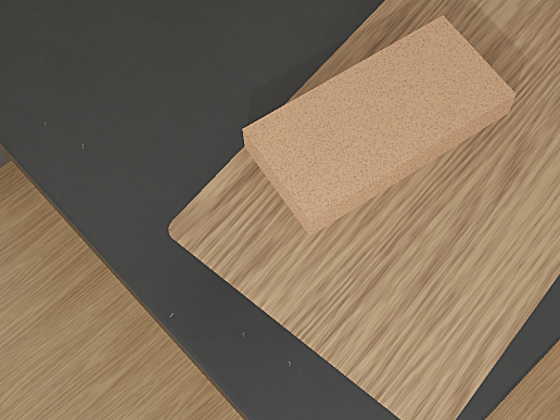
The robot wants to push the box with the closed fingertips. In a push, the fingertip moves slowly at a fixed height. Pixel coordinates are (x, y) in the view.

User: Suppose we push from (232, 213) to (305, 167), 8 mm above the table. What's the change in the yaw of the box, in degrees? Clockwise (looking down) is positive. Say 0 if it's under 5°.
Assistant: 0
